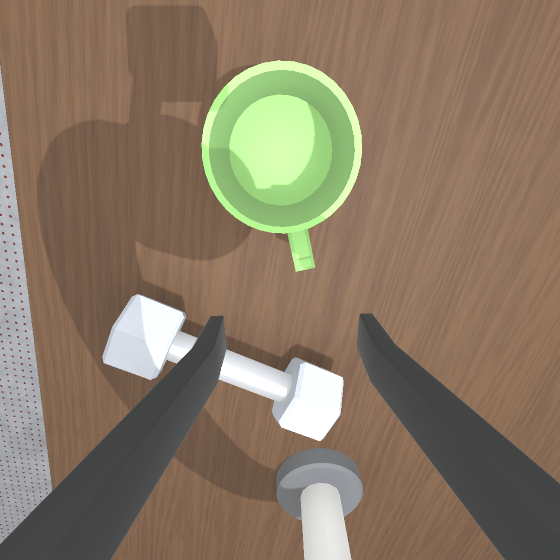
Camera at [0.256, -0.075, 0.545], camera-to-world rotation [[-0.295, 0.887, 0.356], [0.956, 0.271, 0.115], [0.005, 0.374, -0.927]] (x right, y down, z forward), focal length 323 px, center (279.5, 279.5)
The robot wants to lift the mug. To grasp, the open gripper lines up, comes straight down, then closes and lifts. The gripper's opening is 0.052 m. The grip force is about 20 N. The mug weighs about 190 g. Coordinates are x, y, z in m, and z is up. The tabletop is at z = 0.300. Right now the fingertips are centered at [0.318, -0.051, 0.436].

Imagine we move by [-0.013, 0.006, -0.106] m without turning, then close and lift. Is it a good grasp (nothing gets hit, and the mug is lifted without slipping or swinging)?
Yes.

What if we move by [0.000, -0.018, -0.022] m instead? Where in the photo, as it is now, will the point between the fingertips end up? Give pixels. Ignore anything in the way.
[252, 296]

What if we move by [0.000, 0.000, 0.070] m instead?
[305, 522]
